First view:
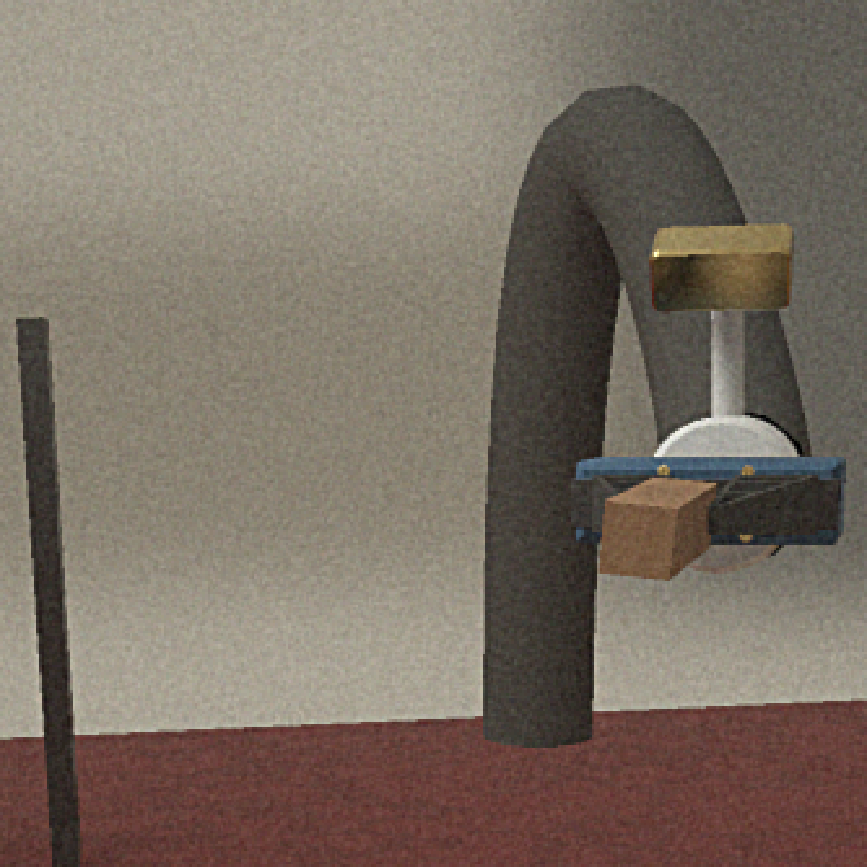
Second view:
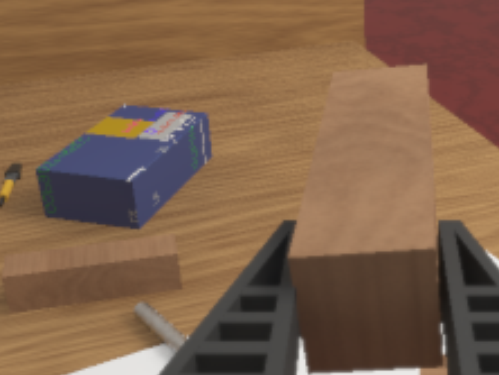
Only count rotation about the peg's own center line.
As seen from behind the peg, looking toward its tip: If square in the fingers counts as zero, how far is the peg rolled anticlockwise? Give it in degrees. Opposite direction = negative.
6

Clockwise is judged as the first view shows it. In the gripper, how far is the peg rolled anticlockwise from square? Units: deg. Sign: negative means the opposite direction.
-6
